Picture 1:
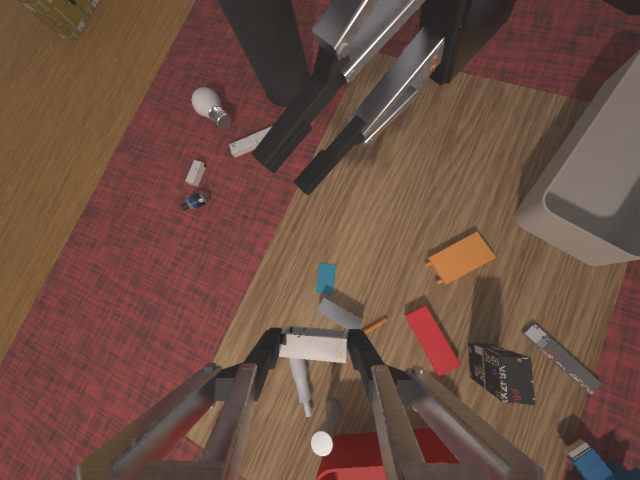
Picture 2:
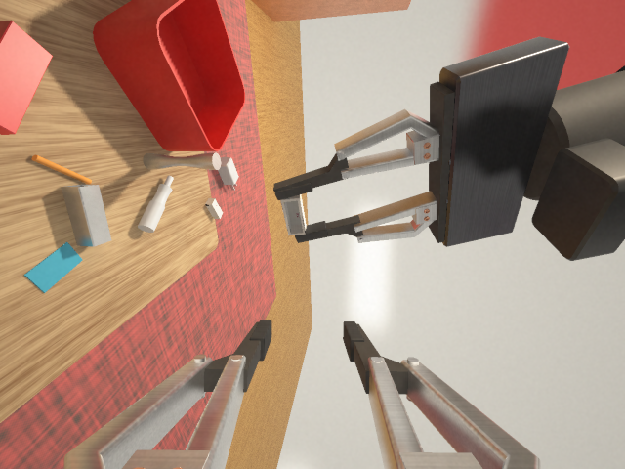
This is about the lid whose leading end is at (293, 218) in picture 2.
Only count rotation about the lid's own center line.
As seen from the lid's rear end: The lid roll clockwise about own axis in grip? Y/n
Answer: No
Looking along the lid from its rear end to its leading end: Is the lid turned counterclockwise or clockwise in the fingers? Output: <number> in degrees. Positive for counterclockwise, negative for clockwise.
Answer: 10
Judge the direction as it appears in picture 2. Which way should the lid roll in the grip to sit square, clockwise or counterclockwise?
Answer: Counterclockwise
